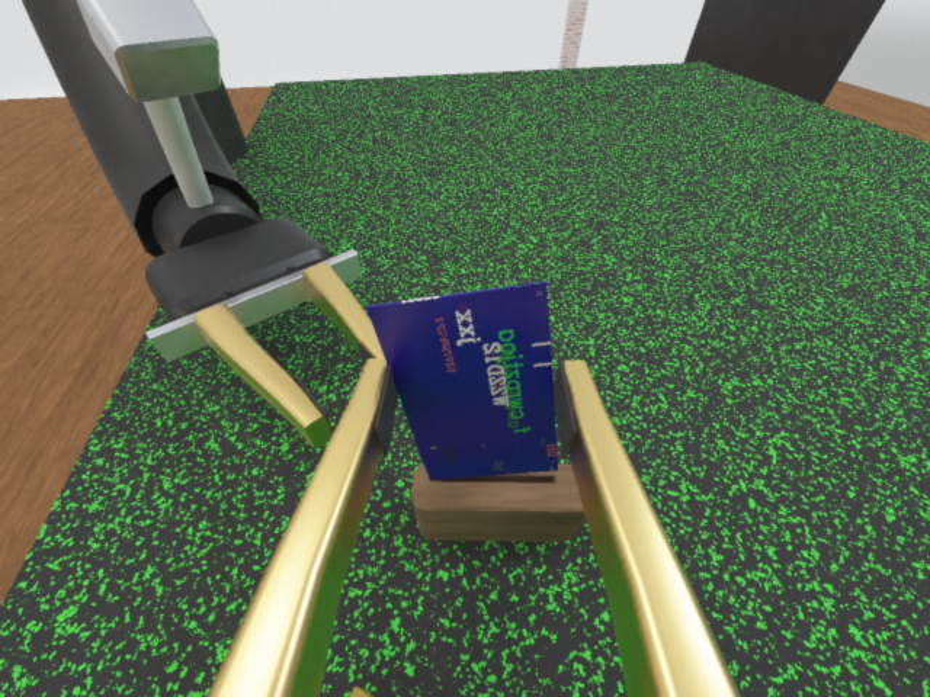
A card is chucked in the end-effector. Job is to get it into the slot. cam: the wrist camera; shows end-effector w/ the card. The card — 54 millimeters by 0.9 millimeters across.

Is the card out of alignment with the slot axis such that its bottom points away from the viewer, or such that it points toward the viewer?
Toward

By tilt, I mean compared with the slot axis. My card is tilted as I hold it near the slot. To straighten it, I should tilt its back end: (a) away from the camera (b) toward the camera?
b

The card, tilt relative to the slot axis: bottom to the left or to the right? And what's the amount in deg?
12° right

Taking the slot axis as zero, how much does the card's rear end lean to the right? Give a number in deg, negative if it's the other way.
-12

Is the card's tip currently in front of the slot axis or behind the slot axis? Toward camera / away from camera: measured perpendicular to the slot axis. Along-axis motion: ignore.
In front

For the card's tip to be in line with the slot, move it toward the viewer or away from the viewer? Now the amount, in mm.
4.2 mm away
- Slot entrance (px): (492, 478)
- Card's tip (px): (492, 474)
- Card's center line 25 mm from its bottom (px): (483, 434)
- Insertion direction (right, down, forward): [0.00, 0.69, 0.73]
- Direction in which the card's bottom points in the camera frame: [0.18, 0.81, 0.56]
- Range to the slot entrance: 18.3 cm
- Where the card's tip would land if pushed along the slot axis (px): (490, 487)
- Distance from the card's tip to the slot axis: 4.2 mm
